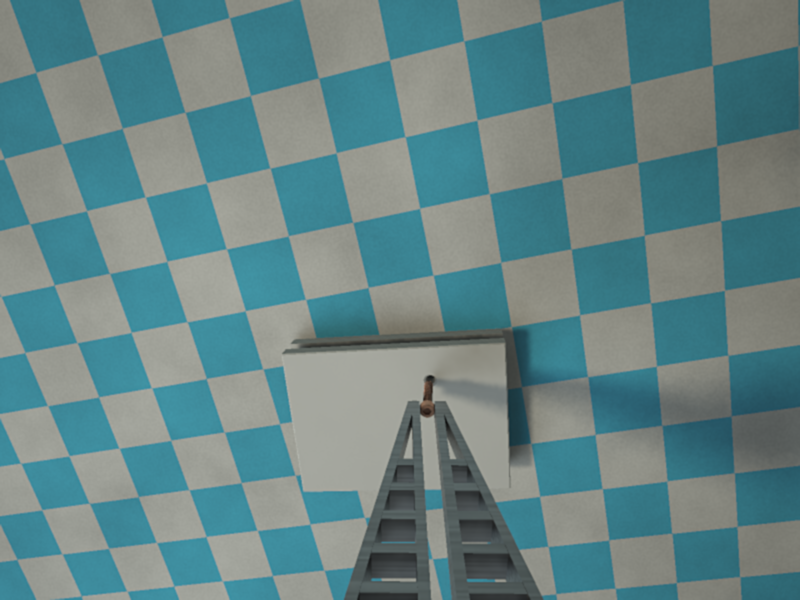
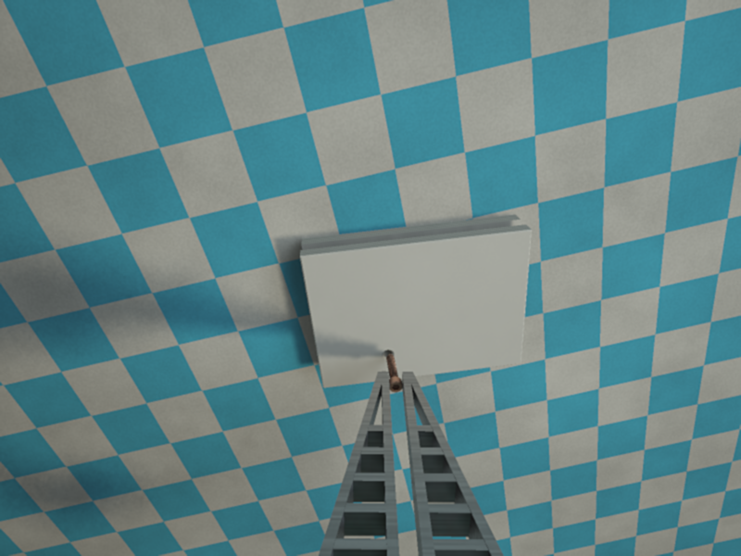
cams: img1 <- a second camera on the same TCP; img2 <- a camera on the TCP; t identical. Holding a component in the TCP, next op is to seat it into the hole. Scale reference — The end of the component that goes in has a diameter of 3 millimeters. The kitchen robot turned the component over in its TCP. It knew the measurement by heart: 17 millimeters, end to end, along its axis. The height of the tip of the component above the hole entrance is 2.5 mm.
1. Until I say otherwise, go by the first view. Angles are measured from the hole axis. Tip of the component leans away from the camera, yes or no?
No
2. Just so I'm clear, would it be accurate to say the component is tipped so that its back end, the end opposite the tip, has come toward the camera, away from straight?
No
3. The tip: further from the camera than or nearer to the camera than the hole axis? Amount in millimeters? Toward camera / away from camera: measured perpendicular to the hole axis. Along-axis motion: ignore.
0.6 mm further
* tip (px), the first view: (428, 384)
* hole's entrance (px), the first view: (430, 380)
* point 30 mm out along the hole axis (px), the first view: (426, 425)
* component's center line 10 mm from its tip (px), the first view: (427, 399)
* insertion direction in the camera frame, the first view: [0.09, -0.27, 0.96]
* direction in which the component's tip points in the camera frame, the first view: [0.08, -0.31, 0.95]
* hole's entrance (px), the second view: (387, 354)
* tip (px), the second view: (390, 357)
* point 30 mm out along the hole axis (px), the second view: (399, 413)
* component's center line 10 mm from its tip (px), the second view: (393, 374)
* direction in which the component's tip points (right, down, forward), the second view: [-0.07, -0.42, 0.91]
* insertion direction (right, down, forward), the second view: [-0.08, -0.46, 0.89]
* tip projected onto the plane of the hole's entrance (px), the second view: (389, 353)
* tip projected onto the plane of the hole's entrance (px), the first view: (428, 381)
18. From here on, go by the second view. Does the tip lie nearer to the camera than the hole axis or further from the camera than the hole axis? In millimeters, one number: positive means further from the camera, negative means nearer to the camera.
-0.4
